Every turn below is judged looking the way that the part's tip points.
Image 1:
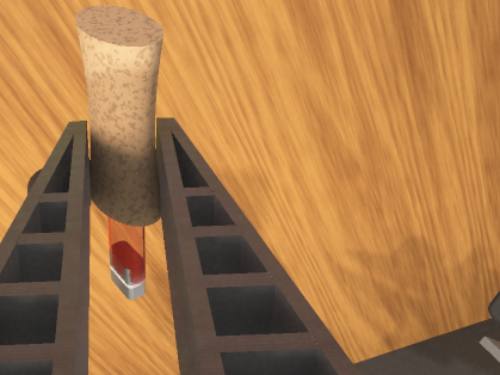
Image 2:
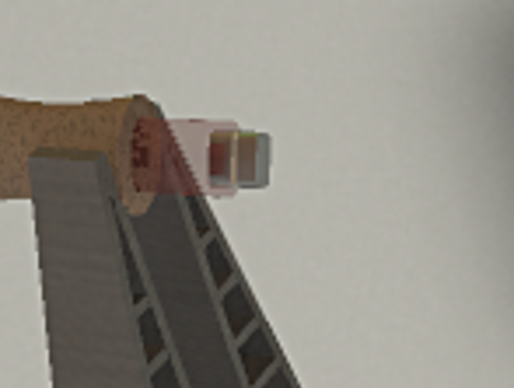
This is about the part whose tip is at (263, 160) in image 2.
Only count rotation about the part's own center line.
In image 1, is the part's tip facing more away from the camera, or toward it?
Away

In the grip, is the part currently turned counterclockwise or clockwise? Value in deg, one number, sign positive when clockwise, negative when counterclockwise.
-29.8
